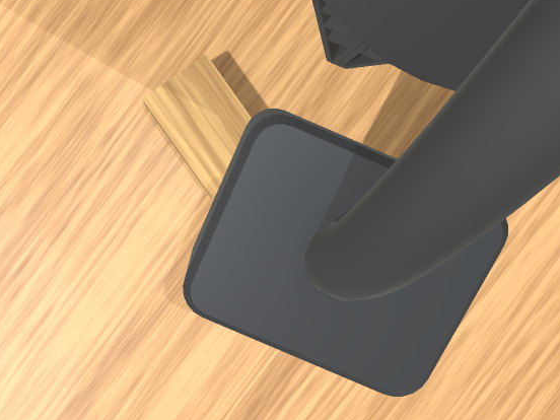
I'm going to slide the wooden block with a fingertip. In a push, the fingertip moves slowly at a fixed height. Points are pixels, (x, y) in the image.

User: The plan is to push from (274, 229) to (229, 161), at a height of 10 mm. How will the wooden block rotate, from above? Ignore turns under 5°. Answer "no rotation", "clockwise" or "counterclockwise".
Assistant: no rotation
